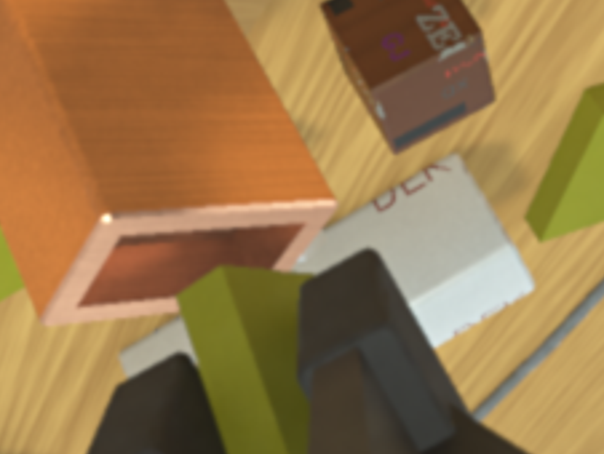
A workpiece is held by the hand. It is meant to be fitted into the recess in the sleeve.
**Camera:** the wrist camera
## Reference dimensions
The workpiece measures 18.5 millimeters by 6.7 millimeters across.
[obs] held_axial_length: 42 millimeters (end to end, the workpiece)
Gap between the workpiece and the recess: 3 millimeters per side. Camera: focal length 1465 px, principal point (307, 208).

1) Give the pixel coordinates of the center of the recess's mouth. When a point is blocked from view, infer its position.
(194, 264)

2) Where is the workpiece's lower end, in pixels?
(258, 285)

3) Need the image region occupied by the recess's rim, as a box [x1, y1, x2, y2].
[75, 222, 307, 308]

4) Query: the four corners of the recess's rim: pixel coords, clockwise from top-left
(120, 235), (307, 222), (257, 289), (75, 308)

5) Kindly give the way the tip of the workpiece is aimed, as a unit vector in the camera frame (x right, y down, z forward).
[-0.34, -0.87, 0.36]

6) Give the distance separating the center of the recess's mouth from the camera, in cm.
16.2 cm

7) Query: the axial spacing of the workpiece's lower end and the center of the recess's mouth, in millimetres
9 mm

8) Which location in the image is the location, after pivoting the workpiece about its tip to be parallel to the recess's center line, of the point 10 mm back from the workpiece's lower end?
(298, 365)

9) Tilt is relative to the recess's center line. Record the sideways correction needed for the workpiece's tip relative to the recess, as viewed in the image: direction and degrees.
Left, 6°

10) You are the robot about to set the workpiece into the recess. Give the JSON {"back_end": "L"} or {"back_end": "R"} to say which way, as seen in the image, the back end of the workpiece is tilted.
{"back_end": "L"}

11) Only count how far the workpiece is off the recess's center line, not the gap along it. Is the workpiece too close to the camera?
Yes.

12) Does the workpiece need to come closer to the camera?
No.

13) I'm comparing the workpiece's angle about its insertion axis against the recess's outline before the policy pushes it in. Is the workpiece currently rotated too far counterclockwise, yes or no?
No.

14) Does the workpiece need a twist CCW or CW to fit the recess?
It needs a 15° twist CCW.

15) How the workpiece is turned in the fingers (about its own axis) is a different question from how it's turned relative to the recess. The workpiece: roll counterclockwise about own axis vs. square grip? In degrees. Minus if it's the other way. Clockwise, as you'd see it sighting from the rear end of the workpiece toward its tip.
+25

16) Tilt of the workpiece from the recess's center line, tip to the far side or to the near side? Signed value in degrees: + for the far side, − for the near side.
-7

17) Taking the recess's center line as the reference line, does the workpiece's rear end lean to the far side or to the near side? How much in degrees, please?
Far side, 7°

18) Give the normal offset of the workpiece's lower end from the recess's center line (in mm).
9 mm
